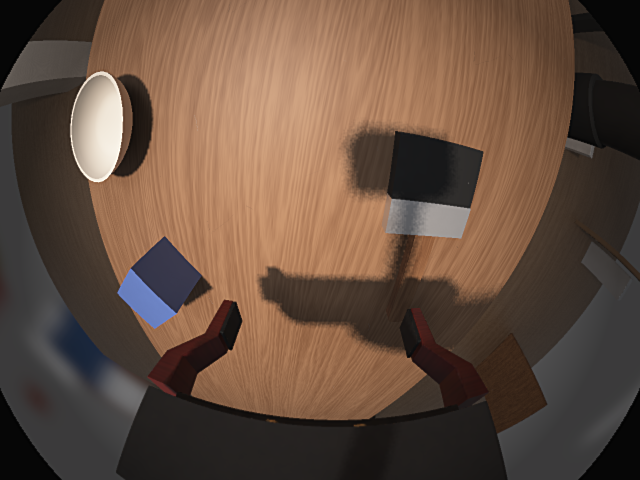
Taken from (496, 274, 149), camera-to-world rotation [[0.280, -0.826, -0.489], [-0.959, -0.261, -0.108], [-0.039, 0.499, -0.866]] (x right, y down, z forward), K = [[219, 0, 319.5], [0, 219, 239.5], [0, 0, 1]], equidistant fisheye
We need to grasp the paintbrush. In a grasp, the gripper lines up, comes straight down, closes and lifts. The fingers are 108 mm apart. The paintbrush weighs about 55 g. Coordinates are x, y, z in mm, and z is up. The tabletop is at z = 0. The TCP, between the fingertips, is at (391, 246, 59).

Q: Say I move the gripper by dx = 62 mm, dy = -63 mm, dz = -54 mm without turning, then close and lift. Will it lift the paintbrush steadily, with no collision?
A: Yes.

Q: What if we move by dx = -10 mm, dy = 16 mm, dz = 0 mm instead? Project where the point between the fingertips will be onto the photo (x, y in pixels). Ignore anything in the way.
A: (293, 322)

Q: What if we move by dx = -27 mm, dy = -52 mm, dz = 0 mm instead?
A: (376, 350)

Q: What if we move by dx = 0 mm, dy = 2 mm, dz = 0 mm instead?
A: (318, 318)

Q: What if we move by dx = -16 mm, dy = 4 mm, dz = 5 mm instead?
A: (309, 336)

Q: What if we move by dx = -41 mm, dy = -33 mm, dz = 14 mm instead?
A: (346, 370)

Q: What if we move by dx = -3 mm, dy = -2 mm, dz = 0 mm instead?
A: (322, 321)

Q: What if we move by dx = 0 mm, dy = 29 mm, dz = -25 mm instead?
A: (282, 281)

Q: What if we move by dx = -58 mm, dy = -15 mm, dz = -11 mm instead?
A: (319, 351)
